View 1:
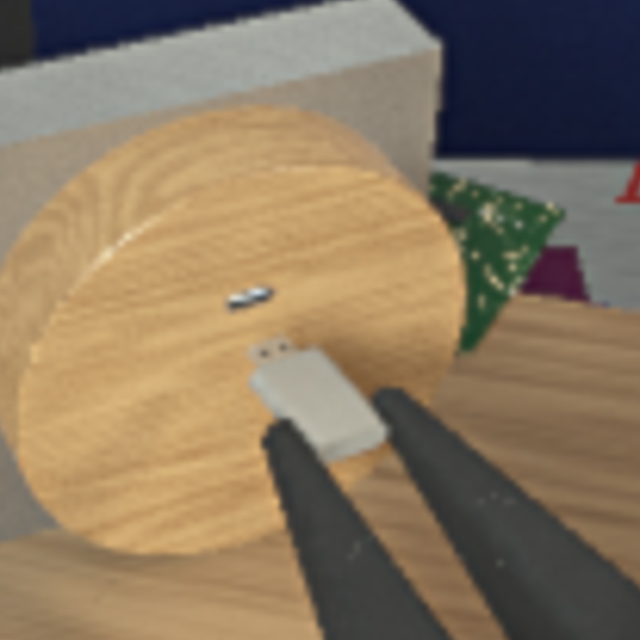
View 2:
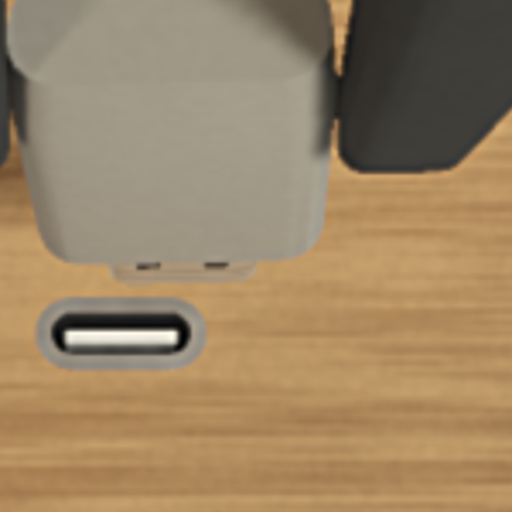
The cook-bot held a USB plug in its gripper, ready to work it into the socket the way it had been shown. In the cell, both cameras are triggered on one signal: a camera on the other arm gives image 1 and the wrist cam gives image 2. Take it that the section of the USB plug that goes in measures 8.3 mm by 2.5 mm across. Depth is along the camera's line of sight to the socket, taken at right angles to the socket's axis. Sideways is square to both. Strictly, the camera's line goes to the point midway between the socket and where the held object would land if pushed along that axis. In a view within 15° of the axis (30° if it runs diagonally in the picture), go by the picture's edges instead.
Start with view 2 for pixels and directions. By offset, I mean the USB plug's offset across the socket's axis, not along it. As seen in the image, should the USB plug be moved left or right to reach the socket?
Left
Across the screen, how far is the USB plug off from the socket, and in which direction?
3.2 mm to the right
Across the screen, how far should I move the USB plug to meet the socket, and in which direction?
3.2 mm to the left
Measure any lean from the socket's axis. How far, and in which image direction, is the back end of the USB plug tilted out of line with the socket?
4° to the left
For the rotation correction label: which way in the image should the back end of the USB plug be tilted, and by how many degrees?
Right, 4°
